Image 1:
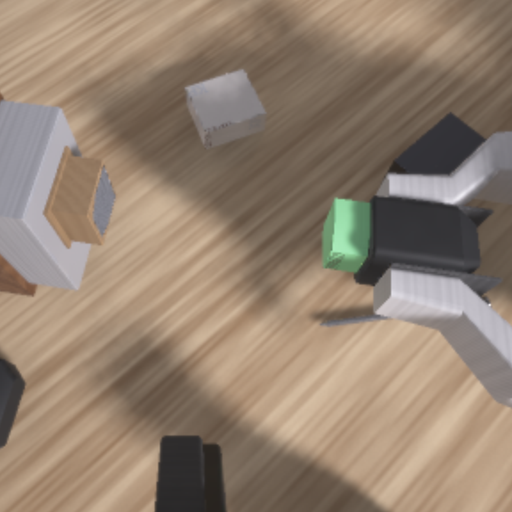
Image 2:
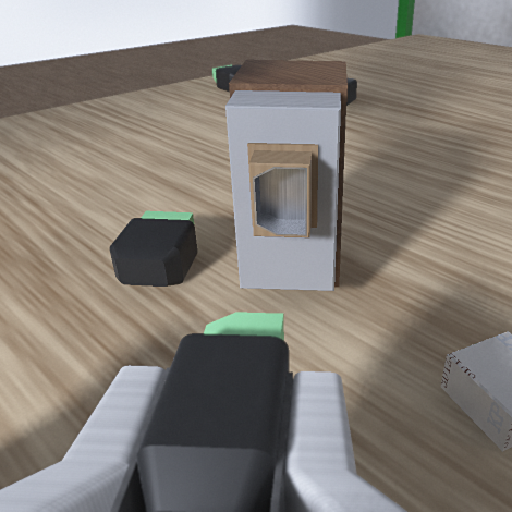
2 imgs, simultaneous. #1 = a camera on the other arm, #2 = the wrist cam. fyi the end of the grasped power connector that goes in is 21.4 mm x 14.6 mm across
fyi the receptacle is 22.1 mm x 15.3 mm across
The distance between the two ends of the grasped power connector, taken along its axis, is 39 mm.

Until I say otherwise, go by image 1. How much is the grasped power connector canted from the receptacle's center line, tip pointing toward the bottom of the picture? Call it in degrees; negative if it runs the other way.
0
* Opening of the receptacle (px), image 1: x=103, y=204
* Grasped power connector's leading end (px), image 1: x=327, y=235
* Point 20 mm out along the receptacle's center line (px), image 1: x=166, y=213
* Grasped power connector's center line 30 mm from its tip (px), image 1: x=433, y=250
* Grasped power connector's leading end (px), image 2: x=247, y=355
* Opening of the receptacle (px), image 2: x=280, y=202
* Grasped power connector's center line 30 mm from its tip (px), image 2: x=217, y=495
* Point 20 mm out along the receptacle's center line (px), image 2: x=273, y=234
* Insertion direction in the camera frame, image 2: [0.04, -0.52, 0.85]
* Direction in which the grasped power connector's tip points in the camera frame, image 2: [0.03, -0.52, 0.85]
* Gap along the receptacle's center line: 68 mm
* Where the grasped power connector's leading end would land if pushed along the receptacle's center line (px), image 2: x=280, y=202
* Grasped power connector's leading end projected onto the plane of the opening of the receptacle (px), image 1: x=103, y=204
